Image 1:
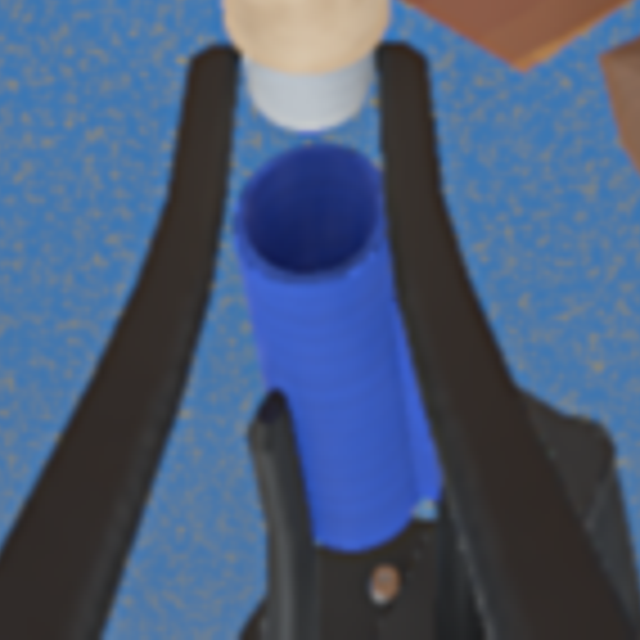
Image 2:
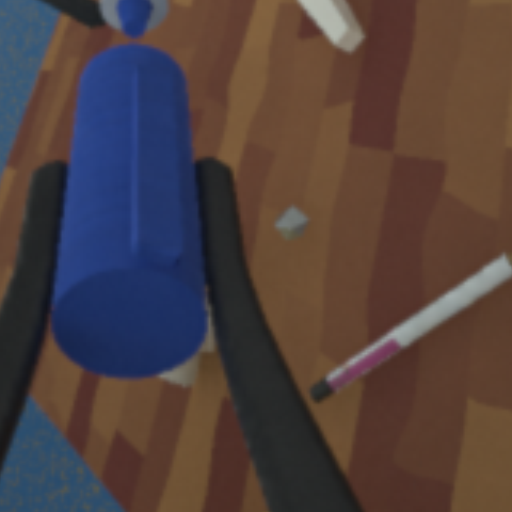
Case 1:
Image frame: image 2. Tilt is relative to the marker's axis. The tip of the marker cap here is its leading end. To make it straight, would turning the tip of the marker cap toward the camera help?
Yes
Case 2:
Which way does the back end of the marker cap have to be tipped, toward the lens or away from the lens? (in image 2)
Away from the lens
